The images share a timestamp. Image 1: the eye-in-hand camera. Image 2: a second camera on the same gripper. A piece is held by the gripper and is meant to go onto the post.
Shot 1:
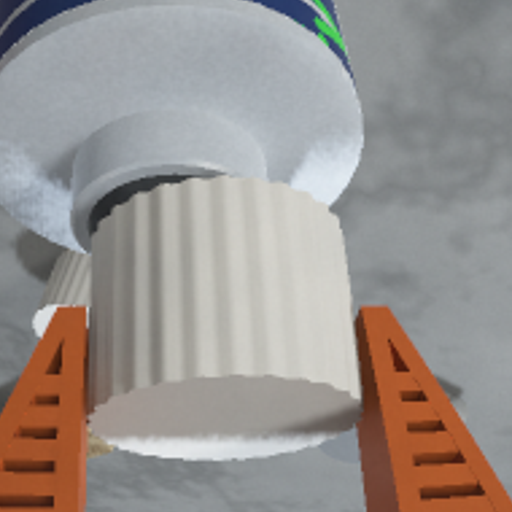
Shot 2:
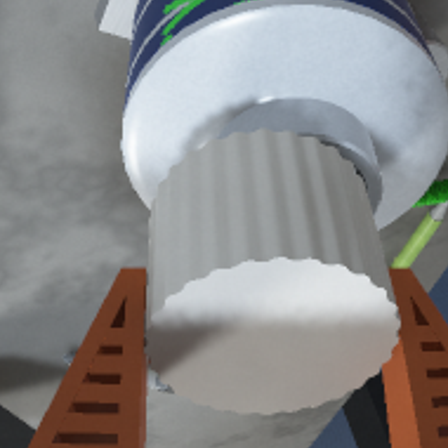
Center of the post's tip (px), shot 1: [170, 227]
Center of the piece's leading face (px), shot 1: [217, 247]
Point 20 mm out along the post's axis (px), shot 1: [174, 354]
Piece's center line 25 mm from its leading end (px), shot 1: [225, 420]
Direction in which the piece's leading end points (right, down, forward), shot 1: [0.00, -0.88, 0.48]
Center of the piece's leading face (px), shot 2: [260, 218]
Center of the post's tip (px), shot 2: [297, 202]
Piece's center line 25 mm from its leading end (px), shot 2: [273, 344]
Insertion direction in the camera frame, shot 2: [0.00, -0.75, 0.66]
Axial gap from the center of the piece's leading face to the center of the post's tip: 3.5 mm
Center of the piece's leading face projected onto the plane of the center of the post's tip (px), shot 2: [258, 202]
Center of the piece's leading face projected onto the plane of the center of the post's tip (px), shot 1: [215, 227]
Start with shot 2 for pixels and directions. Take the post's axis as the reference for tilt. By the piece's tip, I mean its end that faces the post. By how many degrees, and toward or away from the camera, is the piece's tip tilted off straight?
4 degrees, away from the camera.
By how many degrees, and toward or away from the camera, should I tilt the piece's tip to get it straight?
4 degrees, toward the camera.
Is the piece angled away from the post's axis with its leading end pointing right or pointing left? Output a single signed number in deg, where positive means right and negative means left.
-1
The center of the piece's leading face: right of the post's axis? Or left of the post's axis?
Left
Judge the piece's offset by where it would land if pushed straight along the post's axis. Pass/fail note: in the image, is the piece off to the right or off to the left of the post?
Off to the left
